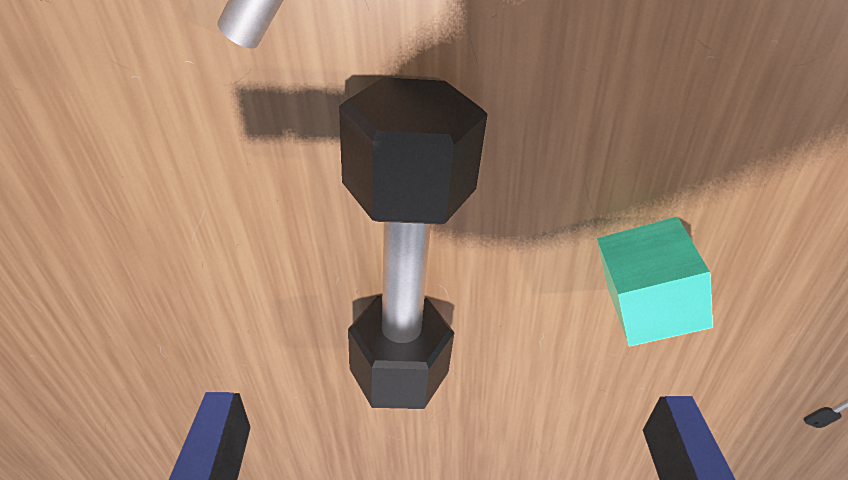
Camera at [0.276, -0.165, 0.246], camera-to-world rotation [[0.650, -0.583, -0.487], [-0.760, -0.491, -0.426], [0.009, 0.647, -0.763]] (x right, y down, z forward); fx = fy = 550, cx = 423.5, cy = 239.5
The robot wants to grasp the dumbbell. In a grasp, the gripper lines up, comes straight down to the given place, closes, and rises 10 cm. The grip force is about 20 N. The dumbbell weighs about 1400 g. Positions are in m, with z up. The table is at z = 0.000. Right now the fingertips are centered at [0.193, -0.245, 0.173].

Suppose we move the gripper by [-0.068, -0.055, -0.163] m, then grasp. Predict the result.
It's held firmly, and lifts cleanly.
